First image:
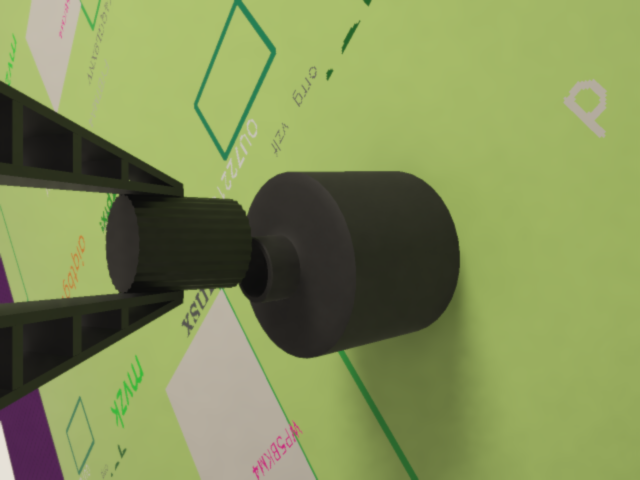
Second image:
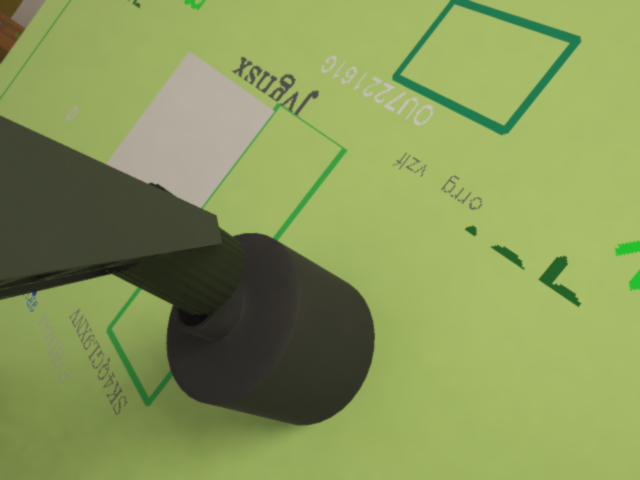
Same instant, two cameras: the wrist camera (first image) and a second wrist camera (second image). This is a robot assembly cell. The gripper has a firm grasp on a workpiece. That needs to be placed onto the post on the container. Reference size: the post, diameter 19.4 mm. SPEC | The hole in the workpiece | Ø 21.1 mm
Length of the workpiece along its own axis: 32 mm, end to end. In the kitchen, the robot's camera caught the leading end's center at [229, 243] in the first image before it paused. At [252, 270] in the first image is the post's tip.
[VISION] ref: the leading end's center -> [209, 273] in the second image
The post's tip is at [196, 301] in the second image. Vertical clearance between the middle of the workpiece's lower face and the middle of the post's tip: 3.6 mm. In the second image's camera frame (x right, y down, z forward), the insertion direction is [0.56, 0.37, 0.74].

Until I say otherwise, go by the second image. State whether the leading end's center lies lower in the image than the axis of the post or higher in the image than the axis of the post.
Higher
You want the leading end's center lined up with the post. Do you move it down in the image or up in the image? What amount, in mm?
Down, 9.1 mm
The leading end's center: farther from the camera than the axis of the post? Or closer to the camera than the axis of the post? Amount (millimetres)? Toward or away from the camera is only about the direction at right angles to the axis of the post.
Closer, 4.2 mm
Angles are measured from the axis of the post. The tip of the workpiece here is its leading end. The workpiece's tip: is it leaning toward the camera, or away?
away
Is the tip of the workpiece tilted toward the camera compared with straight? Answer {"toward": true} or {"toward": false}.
{"toward": false}
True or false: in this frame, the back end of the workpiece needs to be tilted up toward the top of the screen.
False
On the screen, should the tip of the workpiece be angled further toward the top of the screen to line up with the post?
Yes
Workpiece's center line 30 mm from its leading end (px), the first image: [128, 243]
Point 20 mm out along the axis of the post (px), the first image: [190, 278]
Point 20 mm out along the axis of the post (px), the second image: [146, 280]
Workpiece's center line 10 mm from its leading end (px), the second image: [187, 260]
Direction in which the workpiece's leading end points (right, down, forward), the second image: [0.50, 0.43, 0.76]
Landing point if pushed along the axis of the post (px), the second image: [217, 277]
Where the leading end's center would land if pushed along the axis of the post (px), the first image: [239, 242]
